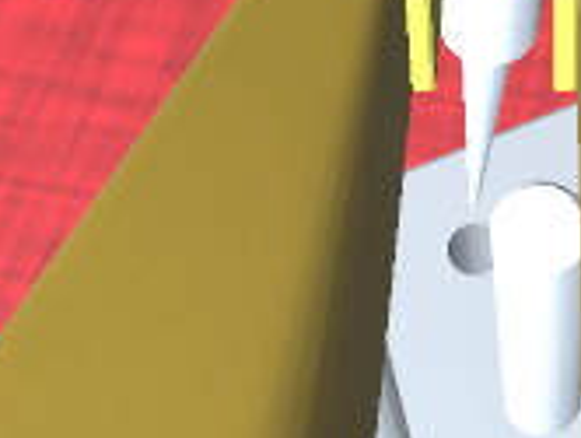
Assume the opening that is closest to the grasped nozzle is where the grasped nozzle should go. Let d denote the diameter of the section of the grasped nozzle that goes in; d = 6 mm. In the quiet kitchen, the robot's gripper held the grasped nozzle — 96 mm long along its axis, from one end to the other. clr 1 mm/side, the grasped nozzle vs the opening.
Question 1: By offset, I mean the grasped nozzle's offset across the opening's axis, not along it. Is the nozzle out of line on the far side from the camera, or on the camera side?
On the camera side, 5.0 mm.
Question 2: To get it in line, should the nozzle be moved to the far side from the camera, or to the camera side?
To the far side from the camera, 5.0 mm.
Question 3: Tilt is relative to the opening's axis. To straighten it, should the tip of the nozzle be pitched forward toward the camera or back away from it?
The tip should be pitched back away from the camera.
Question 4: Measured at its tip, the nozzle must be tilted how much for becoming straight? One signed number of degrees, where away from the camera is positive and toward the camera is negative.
+2.0°
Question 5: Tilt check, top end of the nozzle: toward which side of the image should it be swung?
Left
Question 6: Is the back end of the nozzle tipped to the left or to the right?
right
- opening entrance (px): [475, 249]
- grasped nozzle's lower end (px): [474, 199]
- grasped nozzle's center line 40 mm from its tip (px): [489, 21]
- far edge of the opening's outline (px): [472, 223]
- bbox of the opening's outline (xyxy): [447, 223, 502, 275]
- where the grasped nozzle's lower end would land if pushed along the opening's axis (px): [482, 281]
